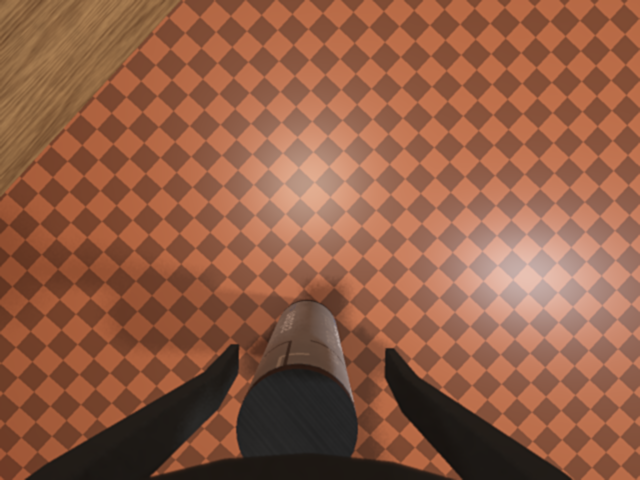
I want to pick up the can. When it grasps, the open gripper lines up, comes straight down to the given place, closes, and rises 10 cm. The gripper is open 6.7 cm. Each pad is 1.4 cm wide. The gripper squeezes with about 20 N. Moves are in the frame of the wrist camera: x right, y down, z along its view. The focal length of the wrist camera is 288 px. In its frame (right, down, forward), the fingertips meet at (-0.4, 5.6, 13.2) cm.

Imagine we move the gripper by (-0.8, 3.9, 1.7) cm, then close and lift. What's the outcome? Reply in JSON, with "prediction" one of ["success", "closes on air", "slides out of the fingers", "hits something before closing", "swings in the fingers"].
{"prediction": "success"}

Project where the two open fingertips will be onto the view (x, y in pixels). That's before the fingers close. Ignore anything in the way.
(232, 421) and (361, 424)

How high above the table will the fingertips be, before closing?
10.9 cm

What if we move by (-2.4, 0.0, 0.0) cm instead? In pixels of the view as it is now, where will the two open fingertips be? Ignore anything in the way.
(187, 359) and (333, 363)

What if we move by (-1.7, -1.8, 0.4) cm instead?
(206, 317) and (347, 321)

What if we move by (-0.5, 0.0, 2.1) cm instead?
(241, 342) and (367, 345)

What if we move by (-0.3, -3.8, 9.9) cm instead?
(270, 260) and (353, 263)

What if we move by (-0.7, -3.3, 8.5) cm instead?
(261, 268) and (350, 271)

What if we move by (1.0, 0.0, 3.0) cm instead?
(272, 337) and (390, 340)

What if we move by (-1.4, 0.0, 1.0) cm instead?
(215, 351) and (351, 354)

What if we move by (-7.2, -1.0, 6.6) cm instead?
(160, 305) and (258, 308)
